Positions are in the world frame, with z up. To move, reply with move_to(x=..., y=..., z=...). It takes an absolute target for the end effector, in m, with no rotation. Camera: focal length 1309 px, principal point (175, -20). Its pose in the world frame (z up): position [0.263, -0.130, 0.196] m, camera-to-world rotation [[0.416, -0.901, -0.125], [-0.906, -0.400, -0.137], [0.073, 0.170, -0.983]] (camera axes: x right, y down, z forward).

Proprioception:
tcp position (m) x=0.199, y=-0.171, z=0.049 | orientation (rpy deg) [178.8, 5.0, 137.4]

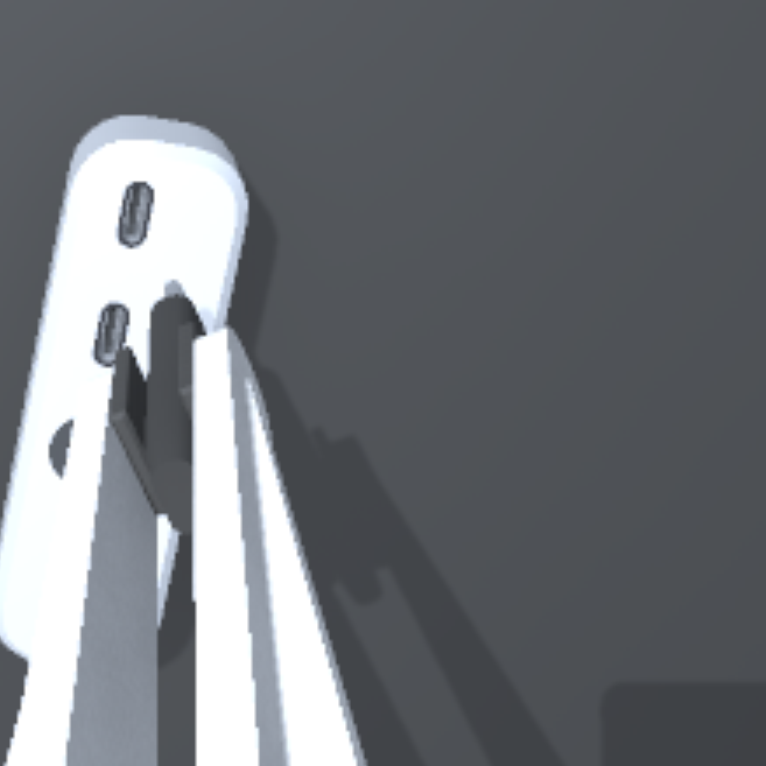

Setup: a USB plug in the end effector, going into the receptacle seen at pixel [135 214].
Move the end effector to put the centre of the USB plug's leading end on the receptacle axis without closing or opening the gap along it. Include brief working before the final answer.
Now at x=0.199, y=-0.171, z=0.049
Move by x=0.006, y=0.009, z=0.000
x: 0.199 + 0.006 = 0.205
y: -0.171 + 0.009 = -0.162
z: 0.049 + 0.000 = 0.049
Final answer: move_to(x=0.205, y=-0.162, z=0.049)
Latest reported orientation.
[178.8, 5.0, 137.4]
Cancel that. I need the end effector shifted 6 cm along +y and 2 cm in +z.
move_to(x=0.199, y=-0.111, z=0.069)
